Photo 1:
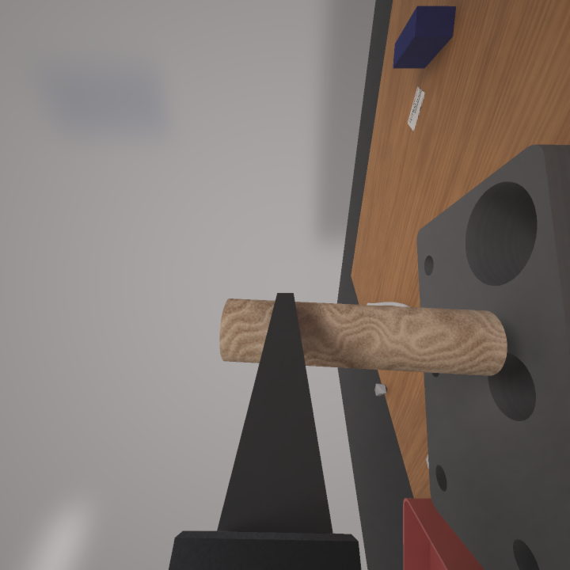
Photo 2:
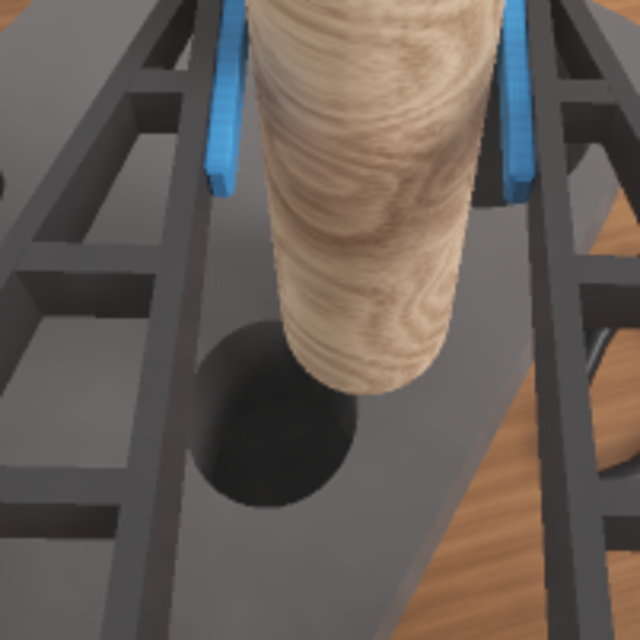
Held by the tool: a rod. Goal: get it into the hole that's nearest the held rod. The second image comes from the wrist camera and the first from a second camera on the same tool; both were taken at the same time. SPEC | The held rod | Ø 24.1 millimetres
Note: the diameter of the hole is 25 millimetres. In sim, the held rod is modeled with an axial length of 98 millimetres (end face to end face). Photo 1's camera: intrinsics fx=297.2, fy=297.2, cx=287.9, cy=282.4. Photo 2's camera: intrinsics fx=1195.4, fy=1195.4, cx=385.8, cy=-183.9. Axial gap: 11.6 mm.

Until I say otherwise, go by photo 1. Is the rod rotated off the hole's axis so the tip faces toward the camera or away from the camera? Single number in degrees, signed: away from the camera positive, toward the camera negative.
-1
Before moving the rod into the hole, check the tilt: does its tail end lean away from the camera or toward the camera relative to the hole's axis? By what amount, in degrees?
Away, 1°
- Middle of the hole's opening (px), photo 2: (271, 409)
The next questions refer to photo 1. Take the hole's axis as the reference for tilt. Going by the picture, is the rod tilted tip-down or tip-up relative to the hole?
tip-down
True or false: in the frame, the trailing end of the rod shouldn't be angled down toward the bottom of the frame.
False
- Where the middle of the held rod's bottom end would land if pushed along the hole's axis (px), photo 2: (365, 330)
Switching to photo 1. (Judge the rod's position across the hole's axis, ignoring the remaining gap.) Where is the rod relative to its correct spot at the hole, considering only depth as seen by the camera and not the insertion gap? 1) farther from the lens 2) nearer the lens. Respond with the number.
2
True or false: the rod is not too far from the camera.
True
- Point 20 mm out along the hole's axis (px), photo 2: (263, 370)
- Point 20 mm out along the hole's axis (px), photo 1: (457, 384)
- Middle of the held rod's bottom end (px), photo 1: (484, 342)
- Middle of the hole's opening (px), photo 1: (509, 385)
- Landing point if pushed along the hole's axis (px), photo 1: (515, 342)
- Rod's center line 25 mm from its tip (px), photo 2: (368, 232)
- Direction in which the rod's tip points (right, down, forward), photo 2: [-0.02, 0.67, 0.74]
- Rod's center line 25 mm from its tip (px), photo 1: (417, 339)
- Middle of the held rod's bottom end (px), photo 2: (365, 304)
